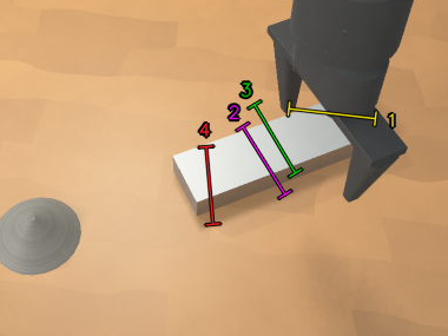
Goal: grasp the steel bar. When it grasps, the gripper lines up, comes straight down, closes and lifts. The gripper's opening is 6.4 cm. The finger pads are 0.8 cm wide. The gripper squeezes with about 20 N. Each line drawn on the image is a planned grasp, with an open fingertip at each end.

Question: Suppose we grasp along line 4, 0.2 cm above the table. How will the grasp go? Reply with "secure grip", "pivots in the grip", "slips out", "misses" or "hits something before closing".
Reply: pivots in the grip
